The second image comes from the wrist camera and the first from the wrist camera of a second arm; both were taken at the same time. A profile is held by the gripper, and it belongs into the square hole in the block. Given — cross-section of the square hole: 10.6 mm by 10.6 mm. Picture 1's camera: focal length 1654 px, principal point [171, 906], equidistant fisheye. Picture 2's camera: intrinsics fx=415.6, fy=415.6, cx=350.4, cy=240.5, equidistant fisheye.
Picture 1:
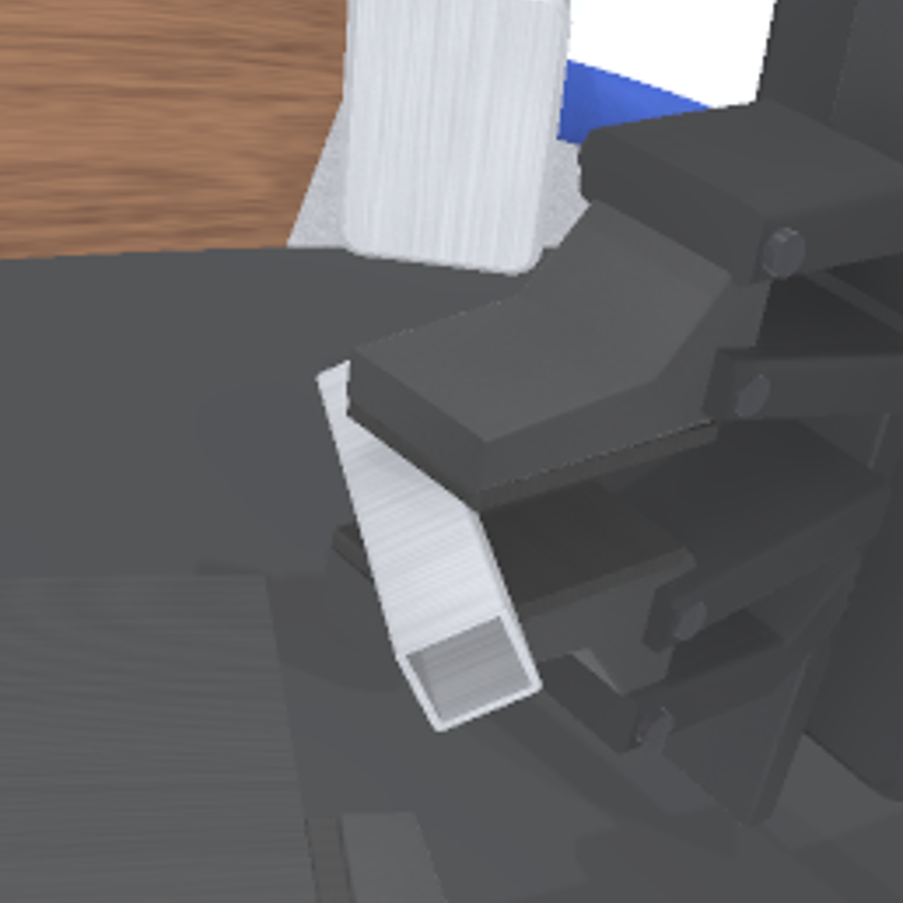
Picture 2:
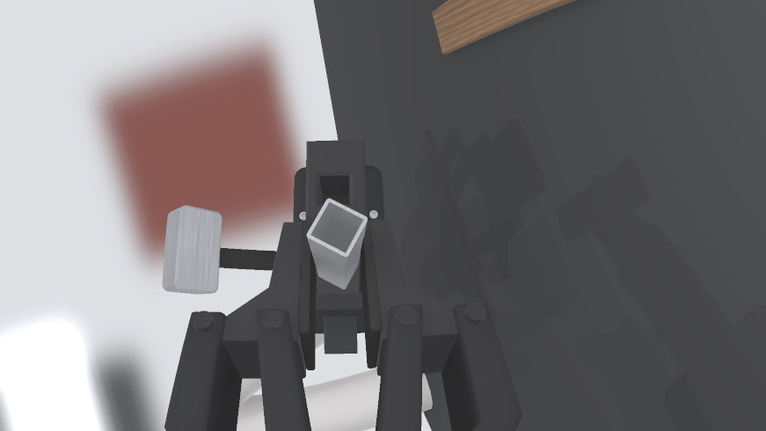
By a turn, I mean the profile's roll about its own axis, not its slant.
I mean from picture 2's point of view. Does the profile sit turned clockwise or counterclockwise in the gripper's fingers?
clockwise
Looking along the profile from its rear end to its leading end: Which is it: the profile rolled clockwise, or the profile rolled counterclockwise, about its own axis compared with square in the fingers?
clockwise
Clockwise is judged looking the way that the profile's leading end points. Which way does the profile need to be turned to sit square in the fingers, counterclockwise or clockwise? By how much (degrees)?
counterclockwise, 30°
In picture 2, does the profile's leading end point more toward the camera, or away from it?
away
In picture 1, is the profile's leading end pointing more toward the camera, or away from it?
toward
